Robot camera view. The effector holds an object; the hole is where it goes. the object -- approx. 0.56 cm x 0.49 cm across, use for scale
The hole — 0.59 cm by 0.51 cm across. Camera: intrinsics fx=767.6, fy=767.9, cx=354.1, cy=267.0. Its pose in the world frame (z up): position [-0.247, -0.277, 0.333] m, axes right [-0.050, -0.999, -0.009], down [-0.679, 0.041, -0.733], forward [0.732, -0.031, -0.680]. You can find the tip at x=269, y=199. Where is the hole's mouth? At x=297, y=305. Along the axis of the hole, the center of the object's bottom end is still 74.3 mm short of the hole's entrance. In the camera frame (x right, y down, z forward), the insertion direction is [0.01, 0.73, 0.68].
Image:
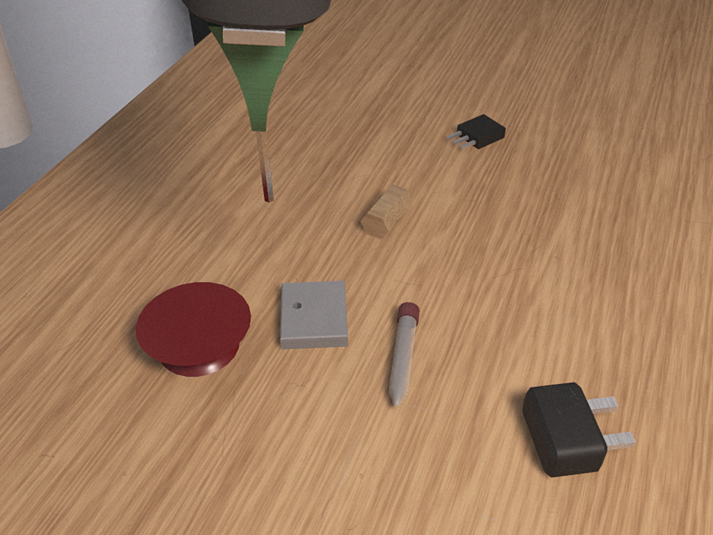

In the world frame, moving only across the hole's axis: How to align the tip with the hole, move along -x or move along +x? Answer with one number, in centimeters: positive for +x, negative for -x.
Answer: -0.65

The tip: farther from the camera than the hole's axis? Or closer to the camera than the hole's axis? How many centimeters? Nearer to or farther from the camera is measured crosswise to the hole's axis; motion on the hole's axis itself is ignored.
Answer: 0.73 cm farther

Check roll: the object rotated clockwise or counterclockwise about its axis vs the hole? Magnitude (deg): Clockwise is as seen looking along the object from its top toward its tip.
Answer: Hard to tell from this view: somewhere between 27° clockwise and 7° counterclockwise. A closer look or another angle would help.

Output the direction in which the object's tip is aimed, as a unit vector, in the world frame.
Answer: [0.14, 0.01, -0.99]

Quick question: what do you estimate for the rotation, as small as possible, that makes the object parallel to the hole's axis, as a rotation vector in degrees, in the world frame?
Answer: [0, 8, 0]

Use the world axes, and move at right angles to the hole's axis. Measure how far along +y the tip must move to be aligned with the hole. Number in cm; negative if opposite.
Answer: -1.03

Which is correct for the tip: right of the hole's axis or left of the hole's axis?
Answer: Left

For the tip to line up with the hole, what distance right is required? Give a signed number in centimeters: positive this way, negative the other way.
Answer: 0.98

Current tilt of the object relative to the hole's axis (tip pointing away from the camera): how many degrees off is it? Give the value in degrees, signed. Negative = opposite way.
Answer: 8

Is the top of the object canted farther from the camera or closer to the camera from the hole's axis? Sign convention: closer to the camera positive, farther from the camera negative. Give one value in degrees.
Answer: 8

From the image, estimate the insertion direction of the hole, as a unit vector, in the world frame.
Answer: [0.00, 0.00, -1.00]
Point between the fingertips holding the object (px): x=259, y=119
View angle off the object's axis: 44°
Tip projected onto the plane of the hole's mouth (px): x=279, y=298
